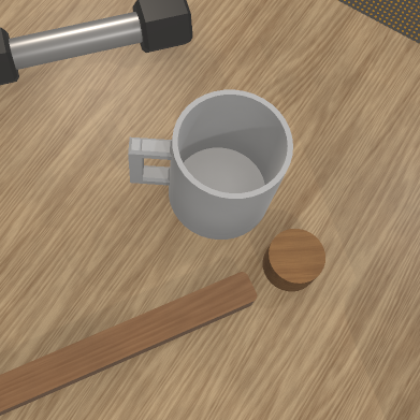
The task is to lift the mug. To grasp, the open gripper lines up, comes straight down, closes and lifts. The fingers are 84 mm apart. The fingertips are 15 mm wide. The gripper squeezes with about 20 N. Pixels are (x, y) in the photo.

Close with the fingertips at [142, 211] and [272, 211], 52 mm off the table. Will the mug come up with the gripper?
No.
